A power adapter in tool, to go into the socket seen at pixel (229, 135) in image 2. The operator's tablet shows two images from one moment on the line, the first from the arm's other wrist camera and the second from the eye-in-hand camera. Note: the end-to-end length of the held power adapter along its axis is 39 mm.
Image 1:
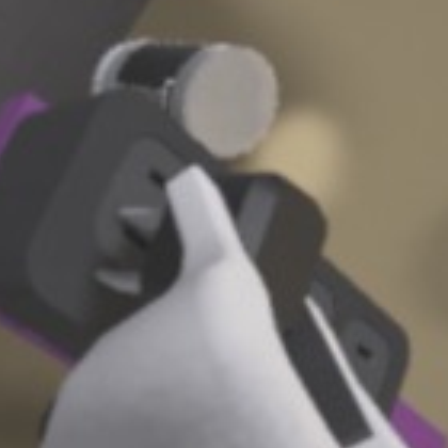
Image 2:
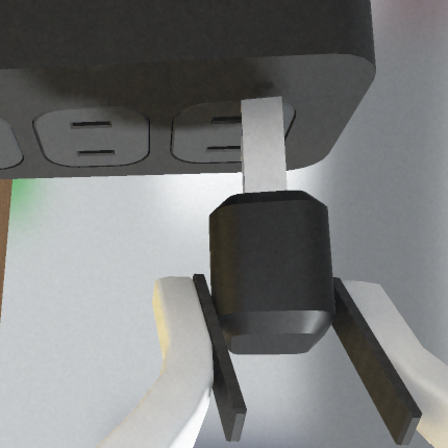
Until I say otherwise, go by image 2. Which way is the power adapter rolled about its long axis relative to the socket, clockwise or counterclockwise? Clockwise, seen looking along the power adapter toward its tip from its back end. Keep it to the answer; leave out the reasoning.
counterclockwise
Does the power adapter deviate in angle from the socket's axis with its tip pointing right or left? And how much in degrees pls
0°
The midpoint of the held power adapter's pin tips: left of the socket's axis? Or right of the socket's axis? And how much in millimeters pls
right, 5.4 mm
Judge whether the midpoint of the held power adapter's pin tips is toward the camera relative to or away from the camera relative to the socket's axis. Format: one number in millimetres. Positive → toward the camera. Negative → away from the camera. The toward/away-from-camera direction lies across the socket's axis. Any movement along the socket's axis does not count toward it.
10.6
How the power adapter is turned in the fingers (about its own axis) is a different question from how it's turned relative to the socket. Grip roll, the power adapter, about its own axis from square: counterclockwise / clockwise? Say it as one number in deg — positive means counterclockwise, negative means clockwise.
15
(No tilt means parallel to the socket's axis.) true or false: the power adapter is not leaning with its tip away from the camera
false
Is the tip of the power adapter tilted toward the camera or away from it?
away
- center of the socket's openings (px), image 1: (150, 209)
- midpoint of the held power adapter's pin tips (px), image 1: (119, 248)
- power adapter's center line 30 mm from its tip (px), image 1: (238, 257)
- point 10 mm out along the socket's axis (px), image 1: (185, 207)
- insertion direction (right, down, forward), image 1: [-0.52, -0.02, 0.85]
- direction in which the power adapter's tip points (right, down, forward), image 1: [-0.51, -0.05, 0.86]
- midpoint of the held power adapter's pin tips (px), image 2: (259, 117)
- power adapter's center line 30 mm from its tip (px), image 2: (268, 286)
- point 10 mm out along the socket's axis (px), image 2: (230, 185)
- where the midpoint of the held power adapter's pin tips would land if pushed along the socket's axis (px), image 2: (259, 106)
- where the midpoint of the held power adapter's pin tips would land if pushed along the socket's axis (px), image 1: (113, 248)
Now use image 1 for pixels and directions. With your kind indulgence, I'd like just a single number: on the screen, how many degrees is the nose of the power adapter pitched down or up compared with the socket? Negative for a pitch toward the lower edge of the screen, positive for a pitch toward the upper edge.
+2°
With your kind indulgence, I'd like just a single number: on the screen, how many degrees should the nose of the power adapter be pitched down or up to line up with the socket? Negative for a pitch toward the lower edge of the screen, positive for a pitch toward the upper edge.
-2°
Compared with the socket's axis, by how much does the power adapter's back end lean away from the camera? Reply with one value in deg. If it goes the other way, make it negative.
-1
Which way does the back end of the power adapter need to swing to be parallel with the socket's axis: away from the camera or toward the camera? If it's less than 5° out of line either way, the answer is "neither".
neither
